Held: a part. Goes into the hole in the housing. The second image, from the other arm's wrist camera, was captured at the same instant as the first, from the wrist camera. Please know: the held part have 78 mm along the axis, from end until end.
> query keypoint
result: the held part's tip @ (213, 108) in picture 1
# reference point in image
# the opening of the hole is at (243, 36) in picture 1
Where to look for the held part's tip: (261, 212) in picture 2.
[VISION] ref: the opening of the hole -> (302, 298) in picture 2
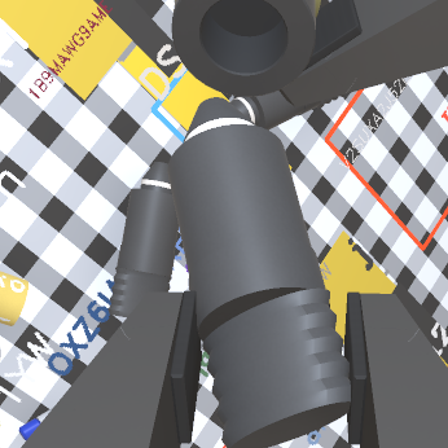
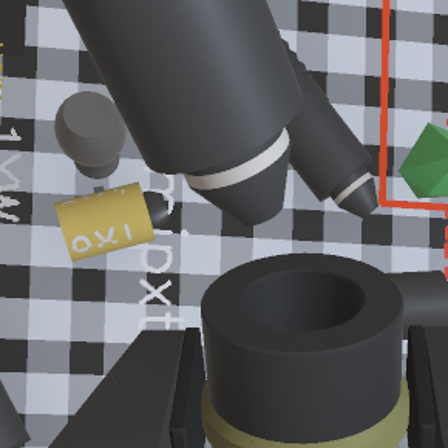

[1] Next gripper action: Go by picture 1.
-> Swing the part's rear end 15 degrees left and 12 degrees closer to the camera, pivoting on its tip. Move the part 5.3 mm right and 13.4 mm closer to the camera. Then guide it straight in.
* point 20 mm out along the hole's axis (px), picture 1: (239, 91)
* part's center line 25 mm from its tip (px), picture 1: (235, 200)
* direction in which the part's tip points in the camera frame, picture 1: [-0.23, -0.89, 0.39]
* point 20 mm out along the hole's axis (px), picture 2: (298, 177)
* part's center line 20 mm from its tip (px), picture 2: (210, 99)
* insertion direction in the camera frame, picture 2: [0.01, 0.81, 0.59]
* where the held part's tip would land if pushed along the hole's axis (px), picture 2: (264, 260)
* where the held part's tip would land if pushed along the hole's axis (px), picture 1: (216, 85)
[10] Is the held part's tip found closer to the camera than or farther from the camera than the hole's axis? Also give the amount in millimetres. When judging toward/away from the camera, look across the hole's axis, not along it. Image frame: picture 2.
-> 13.2 mm farther
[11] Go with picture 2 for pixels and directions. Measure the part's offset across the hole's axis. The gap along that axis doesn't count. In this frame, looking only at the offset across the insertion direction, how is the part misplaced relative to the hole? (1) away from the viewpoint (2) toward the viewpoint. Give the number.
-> 1
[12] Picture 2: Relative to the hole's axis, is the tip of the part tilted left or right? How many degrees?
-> 19 degrees right
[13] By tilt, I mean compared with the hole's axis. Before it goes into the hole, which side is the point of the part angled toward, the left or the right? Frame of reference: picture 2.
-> It's angled toward the right.
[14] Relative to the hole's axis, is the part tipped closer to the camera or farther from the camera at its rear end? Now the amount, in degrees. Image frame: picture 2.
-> 2 degrees closer
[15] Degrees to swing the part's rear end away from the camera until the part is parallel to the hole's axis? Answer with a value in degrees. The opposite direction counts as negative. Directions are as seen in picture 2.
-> 2
